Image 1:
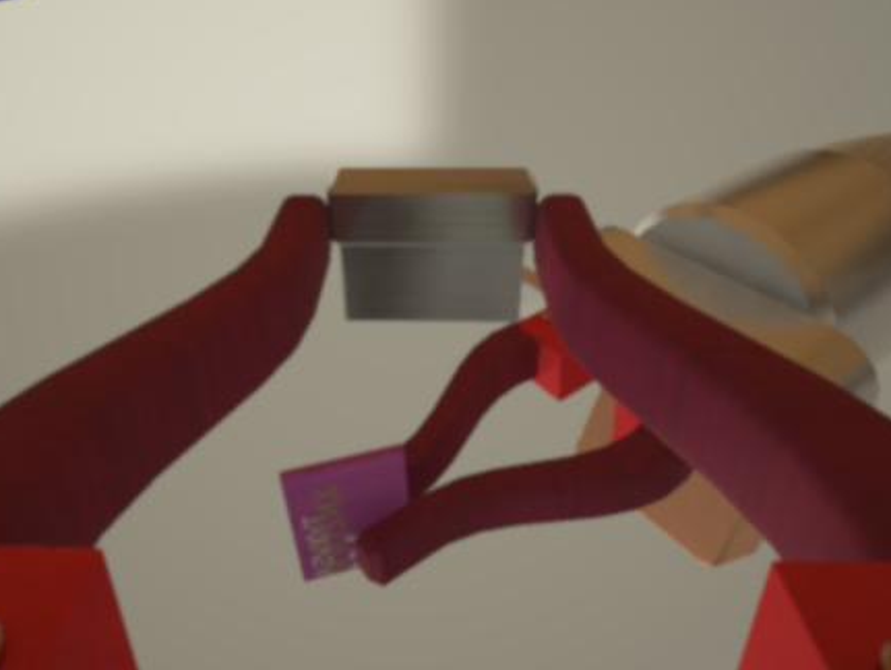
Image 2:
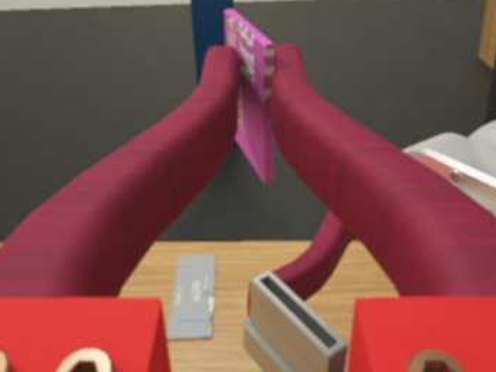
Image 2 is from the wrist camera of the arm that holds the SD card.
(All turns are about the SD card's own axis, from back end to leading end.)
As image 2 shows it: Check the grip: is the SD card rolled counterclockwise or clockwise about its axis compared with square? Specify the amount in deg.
Counterclockwise, 20 degrees
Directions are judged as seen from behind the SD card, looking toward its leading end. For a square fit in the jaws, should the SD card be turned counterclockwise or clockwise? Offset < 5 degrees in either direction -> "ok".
Clockwise
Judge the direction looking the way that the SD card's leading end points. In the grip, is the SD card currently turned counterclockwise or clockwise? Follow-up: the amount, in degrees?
Counterclockwise, 20 degrees
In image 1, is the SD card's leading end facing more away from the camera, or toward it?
Toward
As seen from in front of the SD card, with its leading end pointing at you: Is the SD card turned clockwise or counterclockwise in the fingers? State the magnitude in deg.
Clockwise, 20 degrees
